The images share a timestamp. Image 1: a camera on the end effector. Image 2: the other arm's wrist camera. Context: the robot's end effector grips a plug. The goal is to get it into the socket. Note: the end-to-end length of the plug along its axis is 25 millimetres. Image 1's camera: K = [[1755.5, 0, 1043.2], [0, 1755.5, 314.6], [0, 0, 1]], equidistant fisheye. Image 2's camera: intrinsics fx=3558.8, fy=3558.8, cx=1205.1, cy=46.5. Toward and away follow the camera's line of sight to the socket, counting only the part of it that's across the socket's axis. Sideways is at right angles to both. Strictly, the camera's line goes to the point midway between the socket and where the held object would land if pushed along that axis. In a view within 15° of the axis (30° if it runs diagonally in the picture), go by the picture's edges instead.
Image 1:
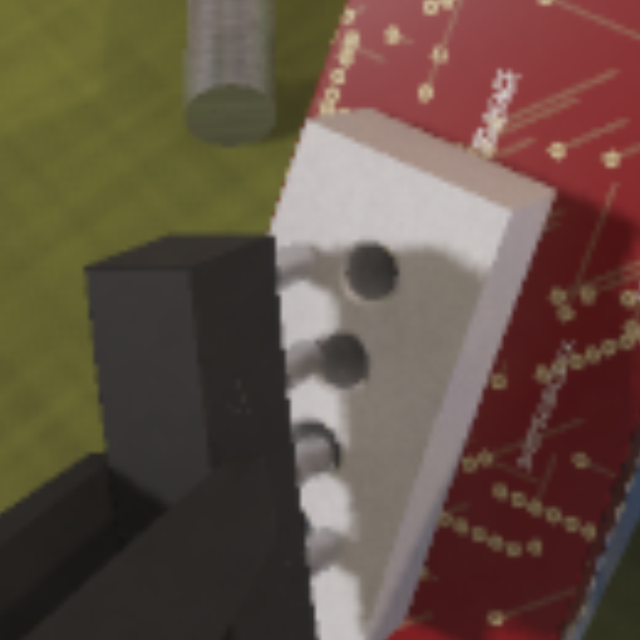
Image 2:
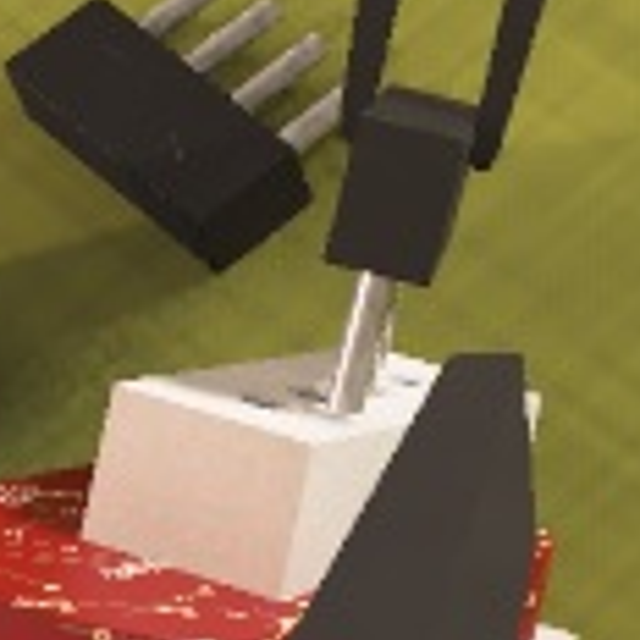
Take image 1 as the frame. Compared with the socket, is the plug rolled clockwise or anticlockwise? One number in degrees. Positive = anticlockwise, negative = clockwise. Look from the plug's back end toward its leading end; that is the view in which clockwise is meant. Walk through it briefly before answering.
Across its leading end, its midline runs from (296, 244) to (328, 560)
Matched to the socket, that would run from (357, 258) to (270, 544)
So it's rolled about 24° anticlockwise
Answer: +24
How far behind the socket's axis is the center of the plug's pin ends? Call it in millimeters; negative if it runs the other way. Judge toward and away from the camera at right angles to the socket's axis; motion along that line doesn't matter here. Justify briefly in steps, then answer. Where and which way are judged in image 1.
Image 1: leading end at (310, 406), socket at (325, 405)
Image 2: leading end at (354, 387), socket at (340, 390)
Let g be the gap along the axis, d the offset away from image 1's camera, and s the offset downward in image 1
s ≈ -0.6 mm
In image 1 it looks 1.1 mm out along the axis: 0.46 g + 0.89 d = 1.1
In image 2 it looks 0.5 mm out along the axis: 0.98 g + 0.09 d + 0.18 s = 0.5
Solving: g = 0.5 mm, d = 1.0 mm
Answer: +1.0
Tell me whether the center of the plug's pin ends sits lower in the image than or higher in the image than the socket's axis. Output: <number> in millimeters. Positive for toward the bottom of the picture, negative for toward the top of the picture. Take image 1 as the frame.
-0.6
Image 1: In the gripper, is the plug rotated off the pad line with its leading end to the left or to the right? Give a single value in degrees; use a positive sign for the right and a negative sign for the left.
+2
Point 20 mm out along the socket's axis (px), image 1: (221, 471)
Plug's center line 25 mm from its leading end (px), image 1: (165, 501)
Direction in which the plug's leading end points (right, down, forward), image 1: [0.03, -0.22, 0.98]
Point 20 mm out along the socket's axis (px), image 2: (390, 170)
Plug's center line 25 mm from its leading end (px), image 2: (425, 112)
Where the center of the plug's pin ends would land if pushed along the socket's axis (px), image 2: (353, 393)
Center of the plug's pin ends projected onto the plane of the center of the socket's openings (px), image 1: (313, 404)
